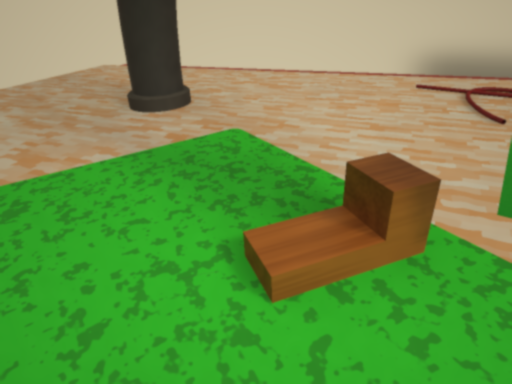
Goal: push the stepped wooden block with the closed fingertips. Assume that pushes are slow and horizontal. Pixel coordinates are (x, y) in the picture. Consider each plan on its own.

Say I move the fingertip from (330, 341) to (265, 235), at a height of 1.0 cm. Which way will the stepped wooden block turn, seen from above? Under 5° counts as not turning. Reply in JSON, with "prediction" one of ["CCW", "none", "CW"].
{"prediction": "CW"}

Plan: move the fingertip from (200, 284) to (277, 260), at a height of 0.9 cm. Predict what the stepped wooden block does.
It slides along with almost no turn.
